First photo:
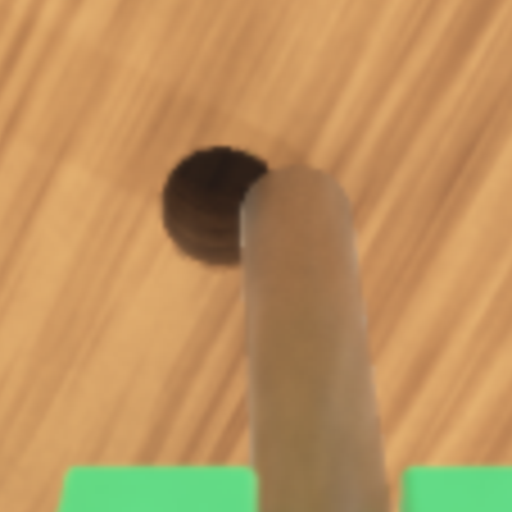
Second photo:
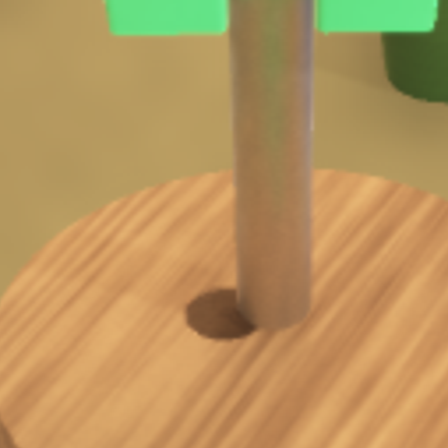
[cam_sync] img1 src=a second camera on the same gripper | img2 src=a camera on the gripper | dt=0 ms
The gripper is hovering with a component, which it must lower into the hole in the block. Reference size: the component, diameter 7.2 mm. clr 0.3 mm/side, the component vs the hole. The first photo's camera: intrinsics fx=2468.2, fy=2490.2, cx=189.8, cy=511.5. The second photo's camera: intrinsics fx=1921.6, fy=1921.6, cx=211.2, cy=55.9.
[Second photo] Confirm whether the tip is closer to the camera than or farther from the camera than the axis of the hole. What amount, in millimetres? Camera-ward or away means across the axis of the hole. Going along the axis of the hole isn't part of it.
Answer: 0.2 mm closer

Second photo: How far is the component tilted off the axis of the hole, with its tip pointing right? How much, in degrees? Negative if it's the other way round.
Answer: 0

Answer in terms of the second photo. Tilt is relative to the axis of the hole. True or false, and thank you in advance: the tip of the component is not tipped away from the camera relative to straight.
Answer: False

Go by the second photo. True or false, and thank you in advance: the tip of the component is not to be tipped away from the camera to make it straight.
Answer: True

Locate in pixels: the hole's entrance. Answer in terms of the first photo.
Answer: (220, 207)

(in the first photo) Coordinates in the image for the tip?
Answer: (295, 211)

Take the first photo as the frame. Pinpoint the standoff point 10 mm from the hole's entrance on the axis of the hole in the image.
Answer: (221, 247)

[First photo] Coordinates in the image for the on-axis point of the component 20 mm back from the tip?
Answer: (308, 356)

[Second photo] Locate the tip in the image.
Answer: (274, 307)

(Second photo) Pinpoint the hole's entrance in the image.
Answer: (224, 312)

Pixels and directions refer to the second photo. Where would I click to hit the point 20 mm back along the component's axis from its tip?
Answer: (272, 160)

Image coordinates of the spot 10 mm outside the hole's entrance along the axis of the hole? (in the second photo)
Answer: (221, 228)

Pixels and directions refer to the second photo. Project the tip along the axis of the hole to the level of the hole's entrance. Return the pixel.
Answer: (274, 312)

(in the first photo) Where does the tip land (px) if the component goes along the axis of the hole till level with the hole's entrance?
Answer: (295, 209)
